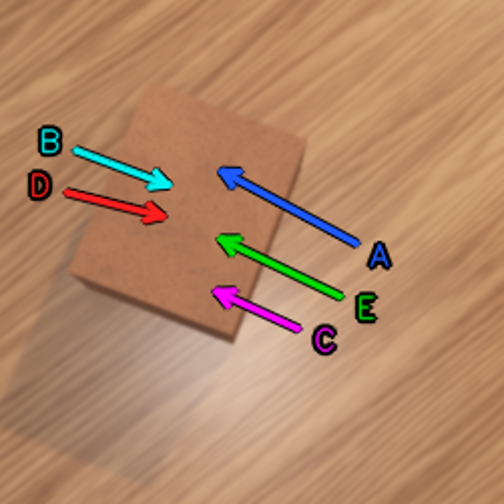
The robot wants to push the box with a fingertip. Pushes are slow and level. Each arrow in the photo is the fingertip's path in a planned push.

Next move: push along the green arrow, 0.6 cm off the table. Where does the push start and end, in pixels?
From (340, 296) to (221, 239)

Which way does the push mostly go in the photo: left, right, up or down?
left

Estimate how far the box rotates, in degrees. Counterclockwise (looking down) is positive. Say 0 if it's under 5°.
0
